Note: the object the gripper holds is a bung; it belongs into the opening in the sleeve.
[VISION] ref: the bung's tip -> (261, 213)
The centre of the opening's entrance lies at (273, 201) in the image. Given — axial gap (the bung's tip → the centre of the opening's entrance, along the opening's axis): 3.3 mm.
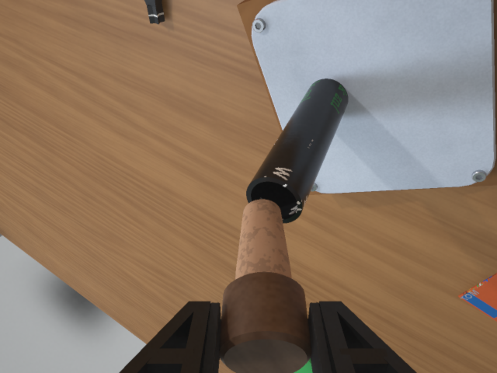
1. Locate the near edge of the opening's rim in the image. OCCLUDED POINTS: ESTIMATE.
(282, 185)

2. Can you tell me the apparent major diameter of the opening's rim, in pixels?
49

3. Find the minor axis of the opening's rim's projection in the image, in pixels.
34

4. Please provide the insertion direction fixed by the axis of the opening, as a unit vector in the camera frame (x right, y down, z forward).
[0.36, -0.62, 0.69]

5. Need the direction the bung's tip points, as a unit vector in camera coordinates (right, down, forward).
[0.00, -0.66, 0.75]

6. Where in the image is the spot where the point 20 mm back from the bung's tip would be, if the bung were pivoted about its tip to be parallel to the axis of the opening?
(232, 268)

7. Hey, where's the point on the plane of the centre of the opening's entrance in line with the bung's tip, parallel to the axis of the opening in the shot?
(266, 205)

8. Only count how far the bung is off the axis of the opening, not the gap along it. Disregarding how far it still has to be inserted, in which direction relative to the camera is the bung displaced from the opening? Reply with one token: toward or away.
away

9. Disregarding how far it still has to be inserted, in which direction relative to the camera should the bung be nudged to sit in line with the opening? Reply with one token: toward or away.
toward

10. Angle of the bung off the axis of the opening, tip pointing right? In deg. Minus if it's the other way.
-20.1

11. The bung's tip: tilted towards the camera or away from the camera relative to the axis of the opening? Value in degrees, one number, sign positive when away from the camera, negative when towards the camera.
7.5

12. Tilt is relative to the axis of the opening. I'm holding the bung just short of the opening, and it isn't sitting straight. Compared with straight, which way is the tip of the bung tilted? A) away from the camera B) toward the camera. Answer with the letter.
A

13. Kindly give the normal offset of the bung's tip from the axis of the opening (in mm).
3.2
